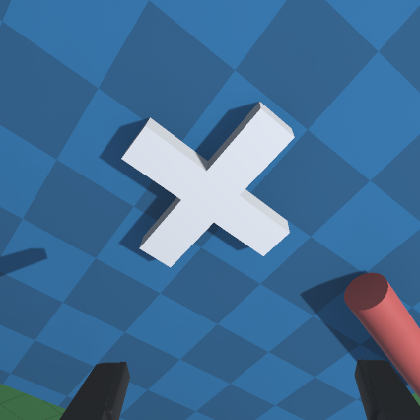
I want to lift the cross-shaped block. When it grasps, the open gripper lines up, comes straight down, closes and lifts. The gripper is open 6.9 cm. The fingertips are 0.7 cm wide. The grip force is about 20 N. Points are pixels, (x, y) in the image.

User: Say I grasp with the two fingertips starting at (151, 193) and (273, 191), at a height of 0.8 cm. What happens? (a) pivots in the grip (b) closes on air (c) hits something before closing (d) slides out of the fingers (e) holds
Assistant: e
